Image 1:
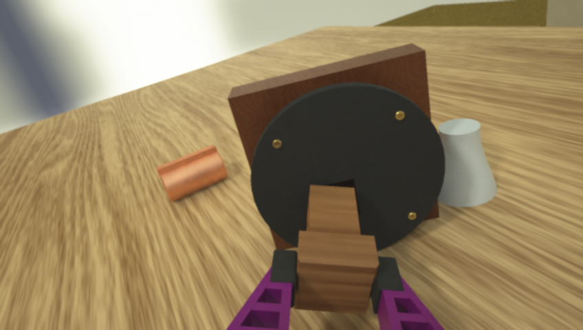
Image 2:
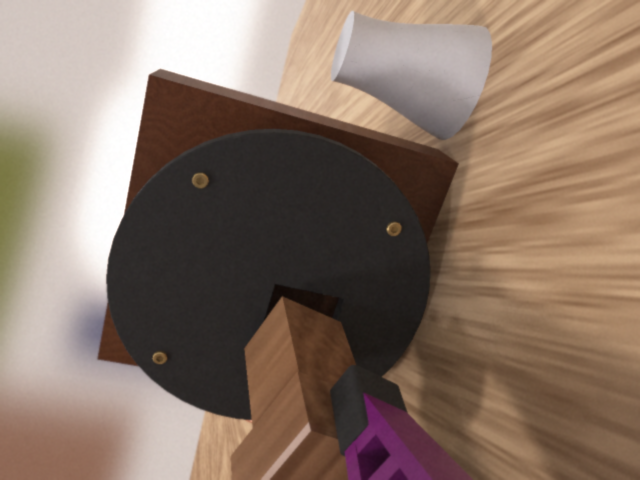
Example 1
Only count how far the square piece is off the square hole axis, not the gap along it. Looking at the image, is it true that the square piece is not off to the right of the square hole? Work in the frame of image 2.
Yes
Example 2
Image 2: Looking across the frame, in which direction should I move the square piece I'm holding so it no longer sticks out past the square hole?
To the right.
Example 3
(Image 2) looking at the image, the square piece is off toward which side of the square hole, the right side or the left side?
the left side
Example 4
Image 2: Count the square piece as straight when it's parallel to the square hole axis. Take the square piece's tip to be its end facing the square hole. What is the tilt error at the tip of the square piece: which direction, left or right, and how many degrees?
Left, 3°
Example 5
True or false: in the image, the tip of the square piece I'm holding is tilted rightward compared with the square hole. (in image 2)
False
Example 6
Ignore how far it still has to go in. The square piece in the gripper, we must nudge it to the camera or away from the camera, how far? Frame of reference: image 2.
To the camera, 2.3 mm.
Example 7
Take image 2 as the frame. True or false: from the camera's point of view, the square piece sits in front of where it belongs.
False
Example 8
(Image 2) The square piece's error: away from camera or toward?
Away from the camera.
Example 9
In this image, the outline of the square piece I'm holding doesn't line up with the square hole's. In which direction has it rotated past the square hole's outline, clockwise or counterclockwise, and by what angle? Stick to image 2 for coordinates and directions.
Clockwise, 16°.
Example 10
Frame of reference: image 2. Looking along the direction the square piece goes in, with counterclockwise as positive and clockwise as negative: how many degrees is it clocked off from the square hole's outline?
-16°
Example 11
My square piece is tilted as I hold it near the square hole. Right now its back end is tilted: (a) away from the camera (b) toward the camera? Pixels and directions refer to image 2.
a
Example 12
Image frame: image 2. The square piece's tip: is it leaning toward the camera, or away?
toward
